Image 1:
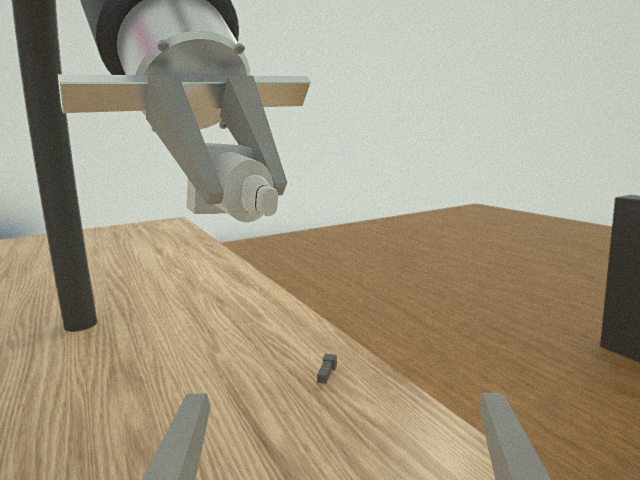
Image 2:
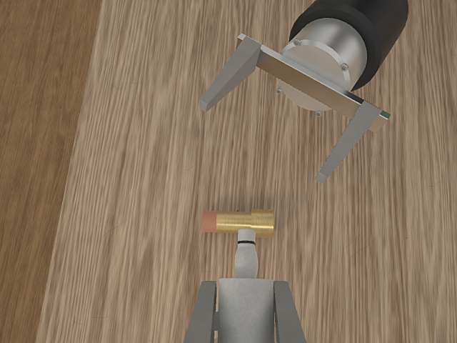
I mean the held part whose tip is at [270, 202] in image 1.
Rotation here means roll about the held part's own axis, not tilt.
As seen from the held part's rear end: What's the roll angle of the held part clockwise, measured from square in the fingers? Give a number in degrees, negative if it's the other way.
-7
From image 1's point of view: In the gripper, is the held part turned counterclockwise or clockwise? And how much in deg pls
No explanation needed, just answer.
7 deg clockwise
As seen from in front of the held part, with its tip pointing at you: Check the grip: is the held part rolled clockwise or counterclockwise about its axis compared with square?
clockwise
